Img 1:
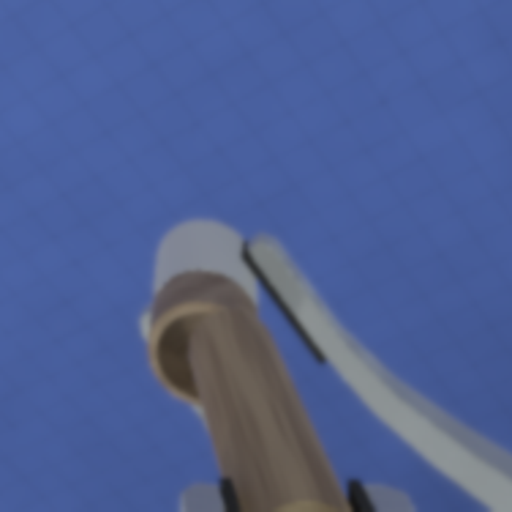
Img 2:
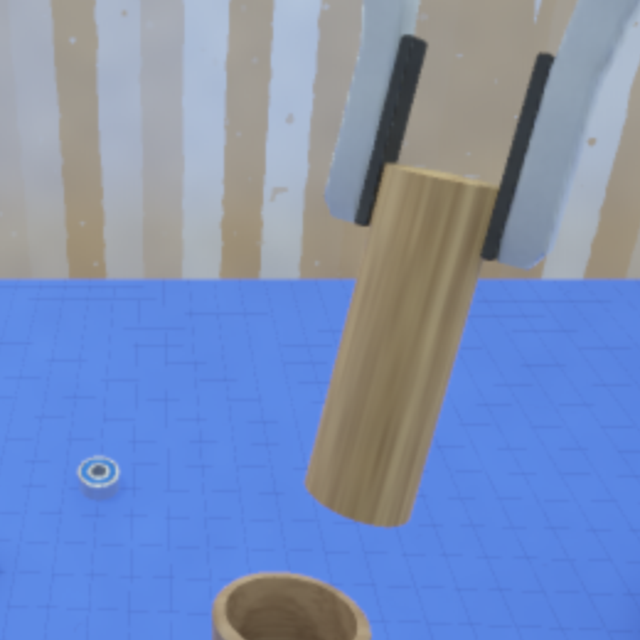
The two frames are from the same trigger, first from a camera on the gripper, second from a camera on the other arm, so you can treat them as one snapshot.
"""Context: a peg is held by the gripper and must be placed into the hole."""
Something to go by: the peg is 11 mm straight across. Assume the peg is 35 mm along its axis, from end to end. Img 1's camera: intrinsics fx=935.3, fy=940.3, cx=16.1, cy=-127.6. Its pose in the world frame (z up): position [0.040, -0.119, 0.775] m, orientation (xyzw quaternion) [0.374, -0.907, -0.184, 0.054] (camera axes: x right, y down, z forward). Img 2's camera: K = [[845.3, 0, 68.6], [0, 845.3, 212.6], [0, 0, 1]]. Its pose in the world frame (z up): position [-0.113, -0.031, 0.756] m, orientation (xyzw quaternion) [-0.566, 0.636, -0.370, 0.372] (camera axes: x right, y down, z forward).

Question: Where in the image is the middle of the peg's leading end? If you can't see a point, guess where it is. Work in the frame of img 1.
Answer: [231, 351]
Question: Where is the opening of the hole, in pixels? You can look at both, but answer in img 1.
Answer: [204, 356]
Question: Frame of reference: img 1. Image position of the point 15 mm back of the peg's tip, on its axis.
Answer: [257, 423]
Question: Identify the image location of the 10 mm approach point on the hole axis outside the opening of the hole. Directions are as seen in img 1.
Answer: [203, 405]
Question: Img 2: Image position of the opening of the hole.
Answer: [289, 614]
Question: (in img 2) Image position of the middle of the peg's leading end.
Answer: [356, 497]
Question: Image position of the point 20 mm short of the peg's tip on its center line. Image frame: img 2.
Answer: [404, 321]
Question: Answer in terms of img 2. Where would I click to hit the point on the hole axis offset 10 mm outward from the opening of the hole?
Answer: [292, 526]
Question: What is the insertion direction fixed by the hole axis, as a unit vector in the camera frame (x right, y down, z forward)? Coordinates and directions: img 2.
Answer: [0.02, 0.98, 0.17]
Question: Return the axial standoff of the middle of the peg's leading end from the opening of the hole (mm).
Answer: 10.6 mm
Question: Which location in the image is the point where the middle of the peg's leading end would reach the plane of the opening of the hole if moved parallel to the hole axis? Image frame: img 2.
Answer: [352, 587]
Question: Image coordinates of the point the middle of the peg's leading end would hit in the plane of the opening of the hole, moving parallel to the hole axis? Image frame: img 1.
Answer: [230, 303]
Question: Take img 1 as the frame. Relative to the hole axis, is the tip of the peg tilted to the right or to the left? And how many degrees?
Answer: Left, 10 deg
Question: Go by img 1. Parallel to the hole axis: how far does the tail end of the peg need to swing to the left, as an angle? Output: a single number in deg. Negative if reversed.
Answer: 10
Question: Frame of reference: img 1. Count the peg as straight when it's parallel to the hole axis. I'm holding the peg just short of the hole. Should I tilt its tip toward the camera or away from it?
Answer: Toward the camera.
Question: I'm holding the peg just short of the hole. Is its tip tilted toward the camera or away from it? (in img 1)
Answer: Away from the camera.
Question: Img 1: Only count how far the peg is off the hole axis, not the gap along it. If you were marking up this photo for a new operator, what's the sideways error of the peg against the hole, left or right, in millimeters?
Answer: Right, 3.6 mm
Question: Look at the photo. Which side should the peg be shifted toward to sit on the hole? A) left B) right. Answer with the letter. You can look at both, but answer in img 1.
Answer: A
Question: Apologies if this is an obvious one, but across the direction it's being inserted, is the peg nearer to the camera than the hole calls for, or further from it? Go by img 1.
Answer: nearer
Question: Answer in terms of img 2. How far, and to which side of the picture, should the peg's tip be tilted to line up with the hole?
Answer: 11° to the right
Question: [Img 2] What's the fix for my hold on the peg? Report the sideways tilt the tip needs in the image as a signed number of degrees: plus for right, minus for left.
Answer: 11°
